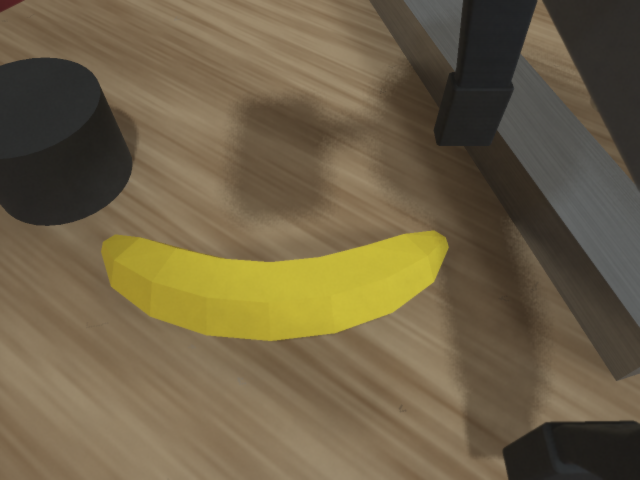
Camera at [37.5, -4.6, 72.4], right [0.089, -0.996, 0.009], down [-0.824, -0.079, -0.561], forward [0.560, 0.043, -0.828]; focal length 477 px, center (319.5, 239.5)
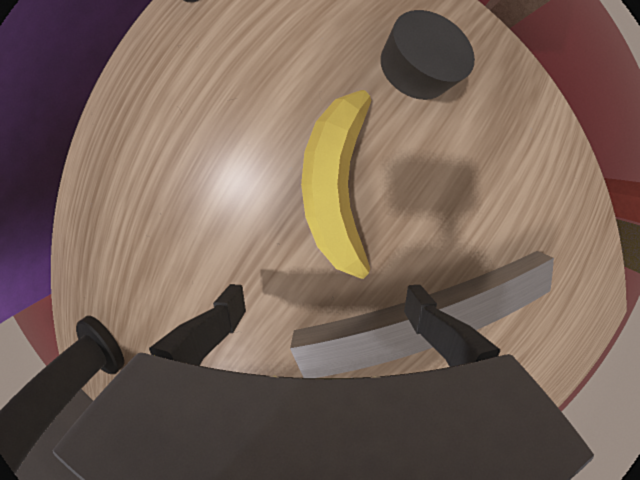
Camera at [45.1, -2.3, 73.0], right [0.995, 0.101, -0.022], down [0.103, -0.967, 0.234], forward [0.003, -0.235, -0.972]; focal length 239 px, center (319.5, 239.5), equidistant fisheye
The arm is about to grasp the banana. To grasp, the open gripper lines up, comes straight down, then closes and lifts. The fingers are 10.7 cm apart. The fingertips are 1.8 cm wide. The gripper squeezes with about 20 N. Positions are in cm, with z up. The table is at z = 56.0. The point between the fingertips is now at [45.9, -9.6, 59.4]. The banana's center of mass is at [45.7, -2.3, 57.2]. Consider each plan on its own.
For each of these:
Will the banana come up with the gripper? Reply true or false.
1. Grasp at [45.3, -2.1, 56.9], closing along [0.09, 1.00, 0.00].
false
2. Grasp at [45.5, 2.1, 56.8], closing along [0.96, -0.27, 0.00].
true
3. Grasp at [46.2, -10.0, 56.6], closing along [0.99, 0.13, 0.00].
false
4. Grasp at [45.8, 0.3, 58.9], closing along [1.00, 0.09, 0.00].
false
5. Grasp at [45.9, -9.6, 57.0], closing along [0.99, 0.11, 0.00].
false
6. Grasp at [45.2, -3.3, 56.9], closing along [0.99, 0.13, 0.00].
true
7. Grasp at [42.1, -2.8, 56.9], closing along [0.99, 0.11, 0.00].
true
